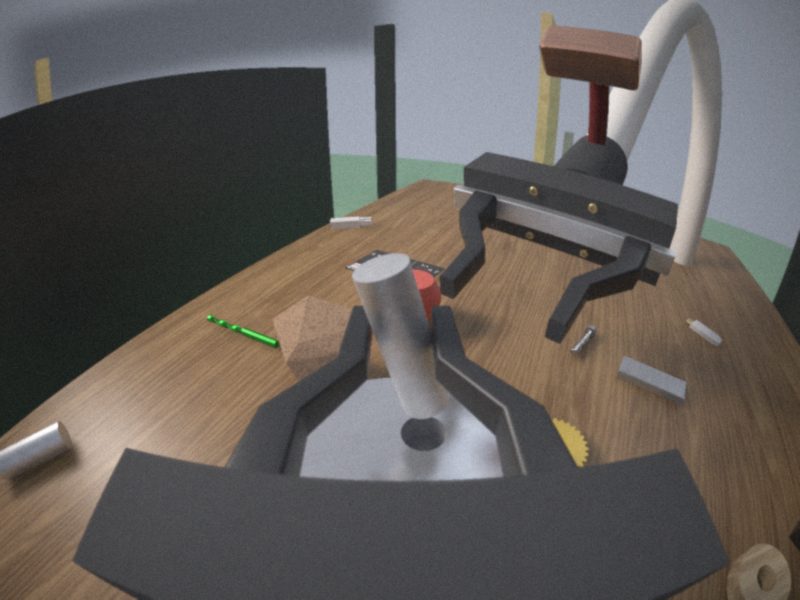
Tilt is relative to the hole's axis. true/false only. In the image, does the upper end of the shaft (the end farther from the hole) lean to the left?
true

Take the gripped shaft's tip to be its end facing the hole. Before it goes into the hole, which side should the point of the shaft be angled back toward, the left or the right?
It should be angled back toward the left.
